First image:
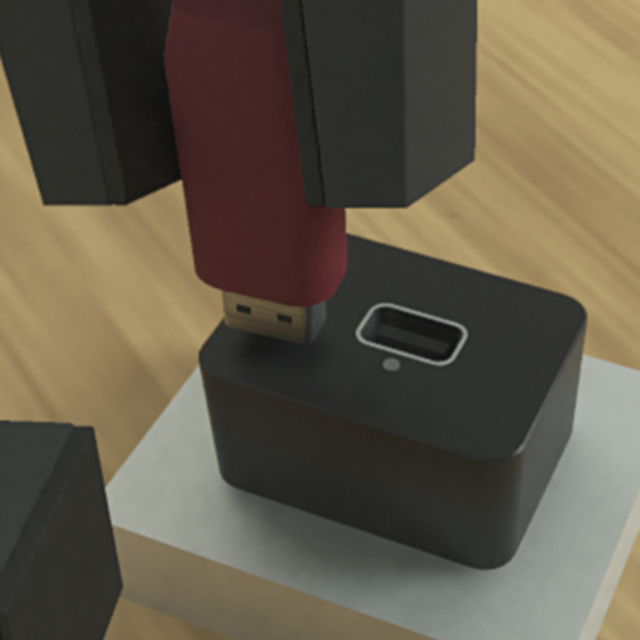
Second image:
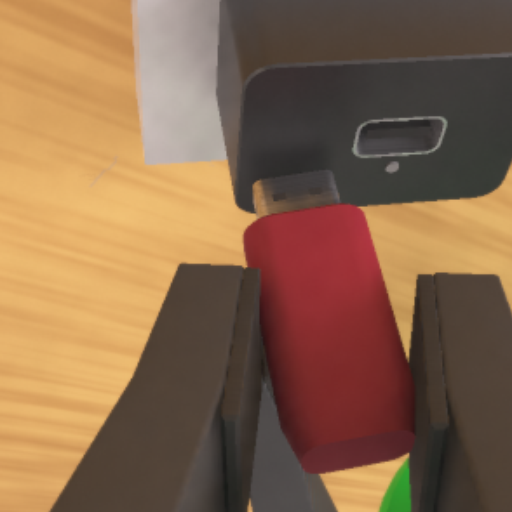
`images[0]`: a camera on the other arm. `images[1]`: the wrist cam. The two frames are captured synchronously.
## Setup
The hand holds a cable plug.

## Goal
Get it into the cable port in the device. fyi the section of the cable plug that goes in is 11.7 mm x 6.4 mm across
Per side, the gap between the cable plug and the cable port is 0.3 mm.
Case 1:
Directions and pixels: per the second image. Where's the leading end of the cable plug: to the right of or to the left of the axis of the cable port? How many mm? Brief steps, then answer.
Tip at x=292, y=187, cable port at x=399, y=137
Gap along the axis ≈ 2.4 mm
Pushed straight in, it lands at x=289, y=174
Its miss has a component of 115.6 px to the left
Scale that way ≈ 6.98 px/mm
Offset = 115.6 / 6.98 = 16.6 mm
So: 16.6 mm left
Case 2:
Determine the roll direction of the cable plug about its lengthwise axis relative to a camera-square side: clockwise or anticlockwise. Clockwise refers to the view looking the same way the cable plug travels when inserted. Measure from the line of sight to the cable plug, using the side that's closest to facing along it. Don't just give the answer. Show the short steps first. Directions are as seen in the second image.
Across its tip, its midline runs from x=252, y=193 to x=332, y=181
Square to the camera, that would run from x=253, y=197 to x=332, y=177
So it's rolled about 8° clockwise
So: Clockwise
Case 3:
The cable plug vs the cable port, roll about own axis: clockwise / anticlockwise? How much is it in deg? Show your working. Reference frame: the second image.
Across its tip, its midline runs from x=252, y=193 to x=332, y=181
Matched to the cable port, that would run from x=252, y=191 to x=332, y=184
So it's rolled about 6° anticlockwise
So: 6° anticlockwise
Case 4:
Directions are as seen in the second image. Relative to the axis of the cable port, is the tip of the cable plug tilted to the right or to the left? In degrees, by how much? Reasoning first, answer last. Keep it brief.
Tip at x=292, y=187
30 mm back along its center line: x=337, y=367
If it were straight, that would be at x=331, y=368
The difference has a component of 5.8 px to the right
At about 7.78 px/mm, that's 5.8 / 7.78 = 0.7 mm
Its tail end leans asin(0.7 / 30) = 1° that way, so its tip points to the left
So: 1° left
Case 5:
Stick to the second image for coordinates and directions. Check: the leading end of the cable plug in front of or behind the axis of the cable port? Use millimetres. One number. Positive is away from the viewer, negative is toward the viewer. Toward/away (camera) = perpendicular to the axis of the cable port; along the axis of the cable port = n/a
1.9
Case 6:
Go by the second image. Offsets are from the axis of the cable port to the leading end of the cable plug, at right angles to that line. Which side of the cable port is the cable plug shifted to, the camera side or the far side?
The far side, 1.9 mm.
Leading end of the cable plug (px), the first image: x=275, y=320
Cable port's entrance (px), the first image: x=411, y=333
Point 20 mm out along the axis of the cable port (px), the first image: x=410, y=203
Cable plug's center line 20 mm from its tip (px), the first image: x=264, y=186
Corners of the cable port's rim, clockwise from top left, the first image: x=378, y=303, x=467, y=329, x=446, y=365, x=355, y=338
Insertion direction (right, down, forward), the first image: [-0.02, 0.64, 0.77]
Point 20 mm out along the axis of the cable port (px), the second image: x=433, y=250
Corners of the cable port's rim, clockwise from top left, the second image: x=361, y=122, x=446, y=117, x=435, y=150, x=354, y=156
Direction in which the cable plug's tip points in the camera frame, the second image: [-0.20, -0.83, 0.51]
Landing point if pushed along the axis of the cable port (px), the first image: x=277, y=334
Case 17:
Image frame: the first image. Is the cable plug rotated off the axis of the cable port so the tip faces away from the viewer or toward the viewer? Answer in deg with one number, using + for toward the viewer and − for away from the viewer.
0
